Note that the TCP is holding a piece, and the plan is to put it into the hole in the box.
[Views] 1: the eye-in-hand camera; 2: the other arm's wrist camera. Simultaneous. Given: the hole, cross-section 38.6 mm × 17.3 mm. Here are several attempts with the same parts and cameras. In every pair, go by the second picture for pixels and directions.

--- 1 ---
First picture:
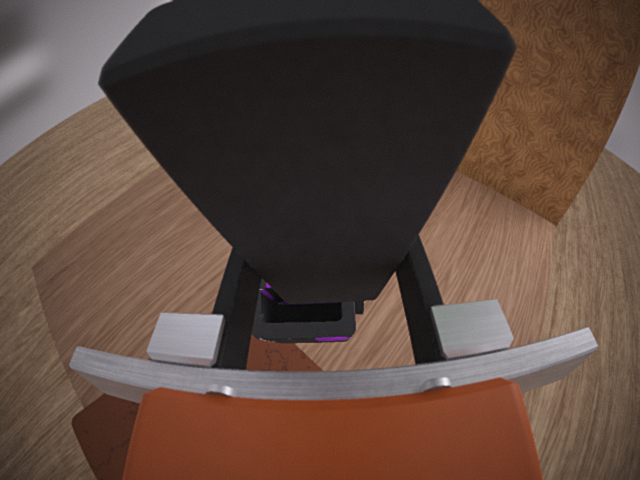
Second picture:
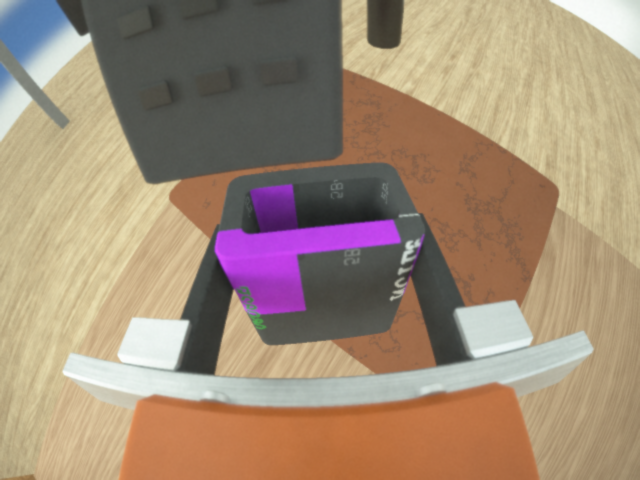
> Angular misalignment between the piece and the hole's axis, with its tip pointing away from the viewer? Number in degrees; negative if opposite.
0

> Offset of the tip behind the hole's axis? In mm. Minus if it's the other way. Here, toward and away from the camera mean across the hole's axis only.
-3.8

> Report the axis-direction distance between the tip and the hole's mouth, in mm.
19.9 mm

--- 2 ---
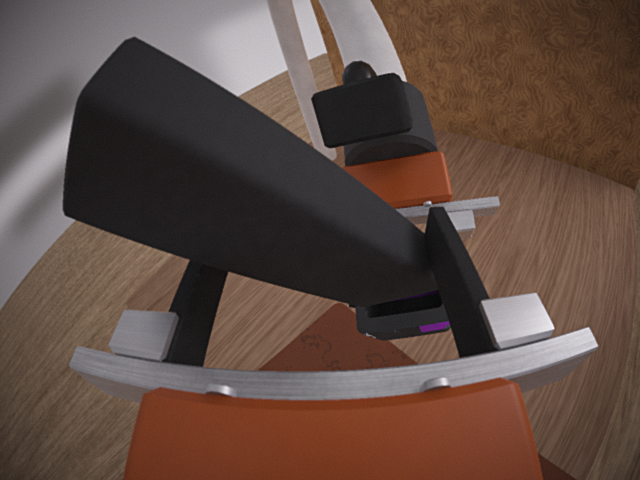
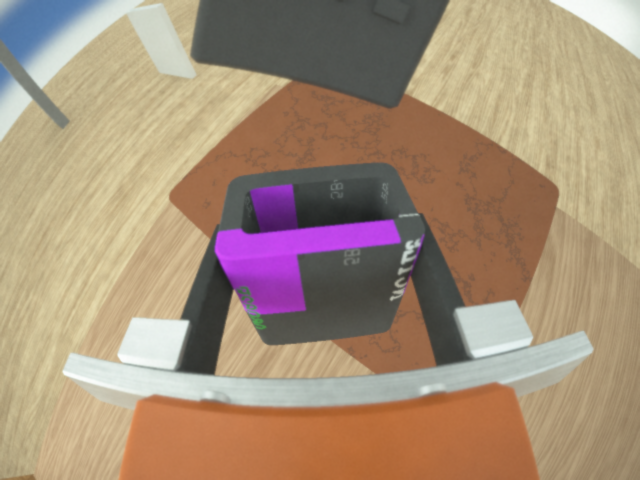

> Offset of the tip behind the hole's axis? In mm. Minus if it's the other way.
0.4

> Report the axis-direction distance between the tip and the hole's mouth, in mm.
33.1 mm

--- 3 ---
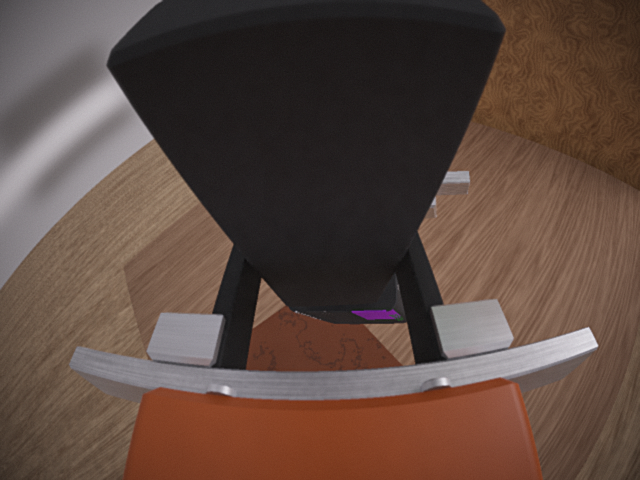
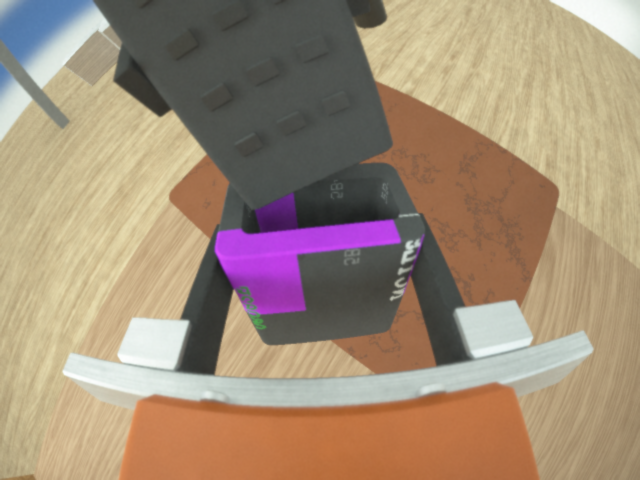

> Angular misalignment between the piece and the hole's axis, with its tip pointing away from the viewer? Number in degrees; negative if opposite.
4

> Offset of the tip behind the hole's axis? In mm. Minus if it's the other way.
6.9

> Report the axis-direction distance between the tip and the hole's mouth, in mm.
7.3 mm

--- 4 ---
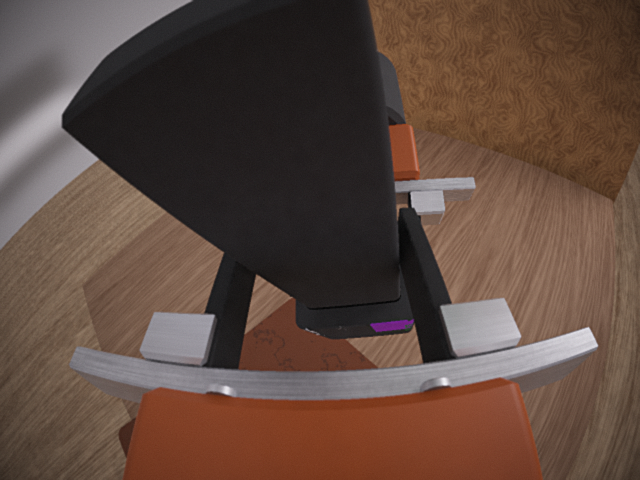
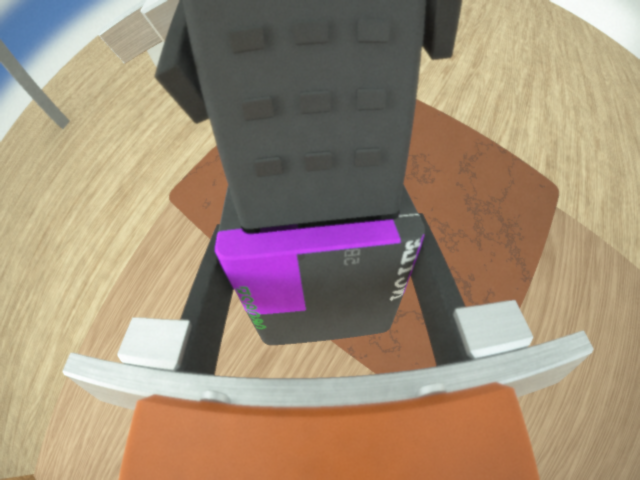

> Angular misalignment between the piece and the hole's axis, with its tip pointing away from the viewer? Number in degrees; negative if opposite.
0

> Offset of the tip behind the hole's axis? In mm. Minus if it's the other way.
-0.1

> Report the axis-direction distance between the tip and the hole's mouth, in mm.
0.7 mm
